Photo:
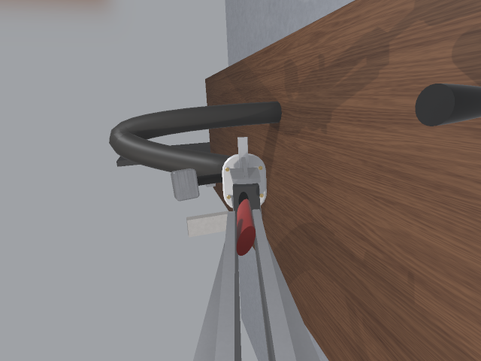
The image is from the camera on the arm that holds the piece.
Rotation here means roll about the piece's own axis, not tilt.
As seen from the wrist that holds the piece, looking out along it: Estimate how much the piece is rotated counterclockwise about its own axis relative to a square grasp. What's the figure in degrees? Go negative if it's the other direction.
-28
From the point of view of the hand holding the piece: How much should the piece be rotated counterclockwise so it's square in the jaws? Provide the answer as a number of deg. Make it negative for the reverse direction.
28
